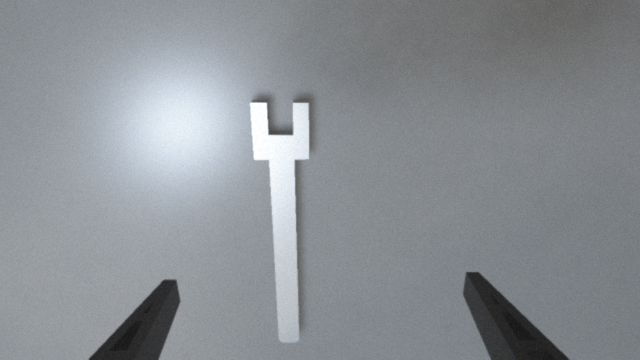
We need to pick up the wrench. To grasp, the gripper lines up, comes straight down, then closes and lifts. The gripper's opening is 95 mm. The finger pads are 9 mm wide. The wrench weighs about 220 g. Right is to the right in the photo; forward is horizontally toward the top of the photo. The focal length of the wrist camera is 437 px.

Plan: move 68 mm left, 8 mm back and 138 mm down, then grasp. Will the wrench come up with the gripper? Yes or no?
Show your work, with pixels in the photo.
Open fingertips: (133, 159) and (285, 156)
Their height above the table: 0 mm
Way in: a finger hits the wrench at (283, 153).
Answer: No
